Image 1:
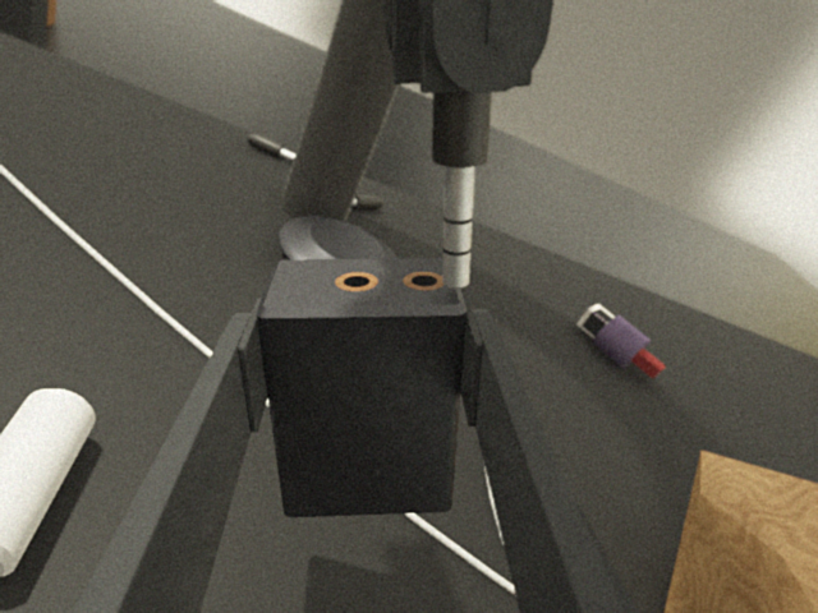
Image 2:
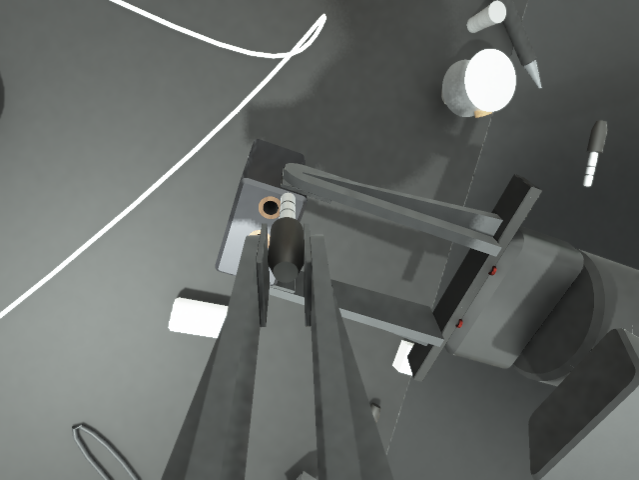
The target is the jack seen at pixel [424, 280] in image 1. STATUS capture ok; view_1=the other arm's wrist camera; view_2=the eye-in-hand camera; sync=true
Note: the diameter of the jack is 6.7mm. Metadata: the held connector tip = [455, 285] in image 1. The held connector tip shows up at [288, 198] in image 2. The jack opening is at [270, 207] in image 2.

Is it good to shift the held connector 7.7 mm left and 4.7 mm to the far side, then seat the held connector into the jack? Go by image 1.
Yes. It's already straight, so go ahead.
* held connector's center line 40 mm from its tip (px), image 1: [461, 111]
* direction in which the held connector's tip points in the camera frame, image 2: [-0.05, -0.48, 0.87]
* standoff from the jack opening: 1.6 mm
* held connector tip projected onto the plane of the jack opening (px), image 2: [288, 197]
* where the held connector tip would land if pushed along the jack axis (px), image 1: [455, 290]
